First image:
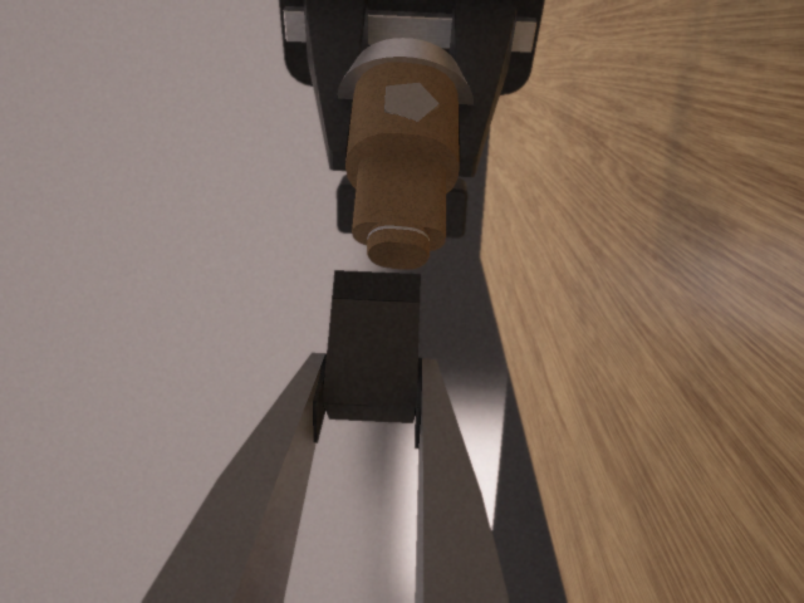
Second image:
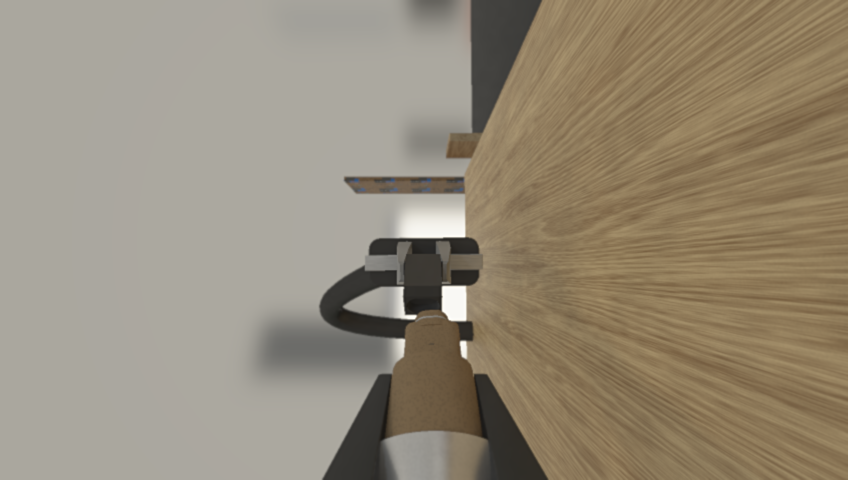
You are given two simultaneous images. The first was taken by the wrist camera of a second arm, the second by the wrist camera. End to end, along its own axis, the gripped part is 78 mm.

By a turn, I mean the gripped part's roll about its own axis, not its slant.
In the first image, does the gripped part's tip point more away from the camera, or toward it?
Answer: Toward
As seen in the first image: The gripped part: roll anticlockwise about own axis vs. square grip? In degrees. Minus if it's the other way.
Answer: -4
